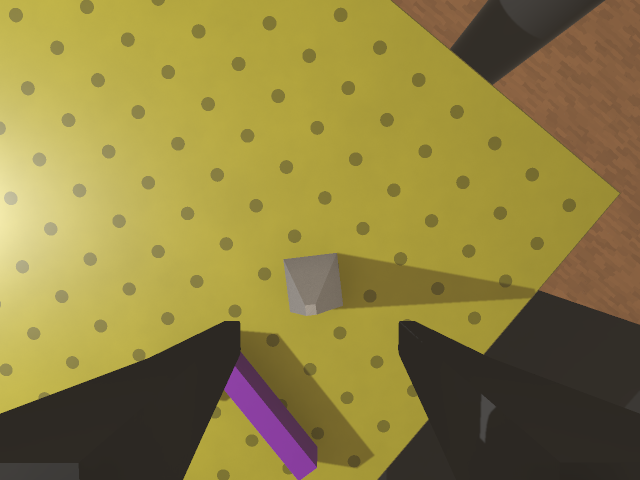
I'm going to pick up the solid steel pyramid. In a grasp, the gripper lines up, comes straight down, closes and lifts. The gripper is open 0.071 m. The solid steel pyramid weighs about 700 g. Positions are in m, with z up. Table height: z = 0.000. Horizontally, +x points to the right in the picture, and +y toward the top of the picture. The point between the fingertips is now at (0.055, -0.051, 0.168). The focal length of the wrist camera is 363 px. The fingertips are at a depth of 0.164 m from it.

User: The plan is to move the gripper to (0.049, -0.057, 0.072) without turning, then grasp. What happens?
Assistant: It's held firmly, and lifts cleanly.

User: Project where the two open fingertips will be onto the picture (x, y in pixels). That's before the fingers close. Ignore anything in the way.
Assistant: (261, 300) and (360, 300)

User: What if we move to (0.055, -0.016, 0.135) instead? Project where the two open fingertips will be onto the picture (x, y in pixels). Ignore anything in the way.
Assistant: (252, 253) and (386, 253)

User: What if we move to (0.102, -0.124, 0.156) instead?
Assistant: (343, 472) and (486, 472)

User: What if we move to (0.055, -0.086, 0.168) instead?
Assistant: (241, 412) and (397, 412)

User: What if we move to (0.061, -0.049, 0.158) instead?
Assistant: (257, 325) and (406, 325)

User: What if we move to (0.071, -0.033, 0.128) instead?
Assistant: (285, 281) and (412, 281)

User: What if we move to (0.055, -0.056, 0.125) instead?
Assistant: (257, 320) and (381, 320)

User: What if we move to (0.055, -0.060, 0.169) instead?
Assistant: (240, 358) and (398, 358)

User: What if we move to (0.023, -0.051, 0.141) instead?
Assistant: (191, 319) and (327, 319)
